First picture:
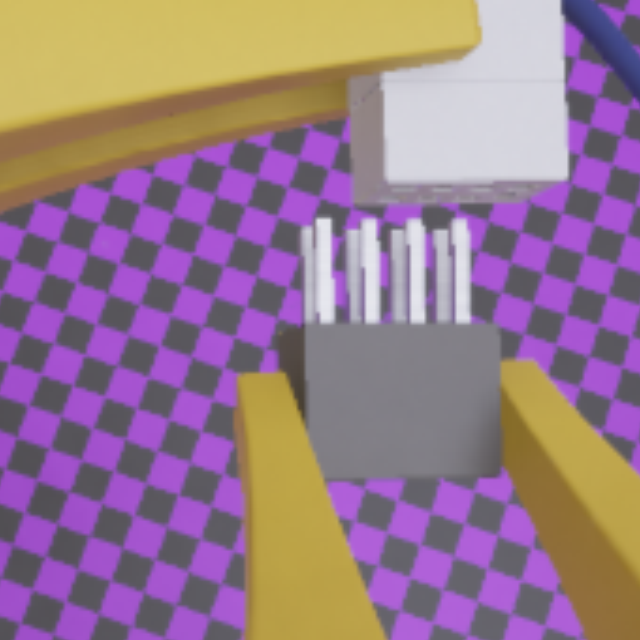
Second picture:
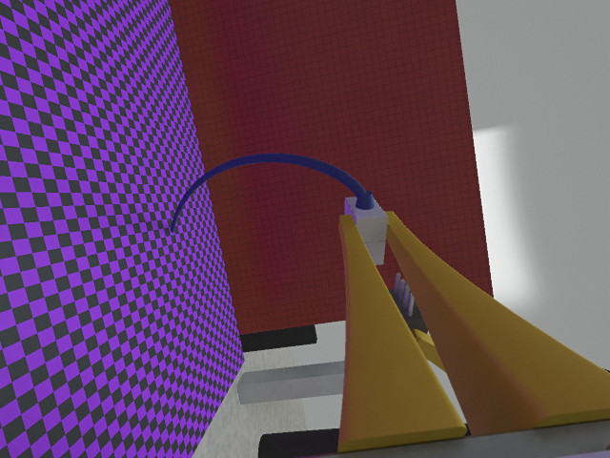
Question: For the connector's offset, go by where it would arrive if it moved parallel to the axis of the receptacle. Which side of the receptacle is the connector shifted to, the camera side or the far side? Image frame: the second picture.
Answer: The camera side, 8.7 mm.
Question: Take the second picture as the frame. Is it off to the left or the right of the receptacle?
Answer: right
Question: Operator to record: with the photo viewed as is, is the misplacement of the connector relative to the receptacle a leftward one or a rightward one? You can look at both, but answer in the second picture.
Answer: Rightward
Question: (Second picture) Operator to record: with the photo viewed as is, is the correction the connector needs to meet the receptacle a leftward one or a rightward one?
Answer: Leftward
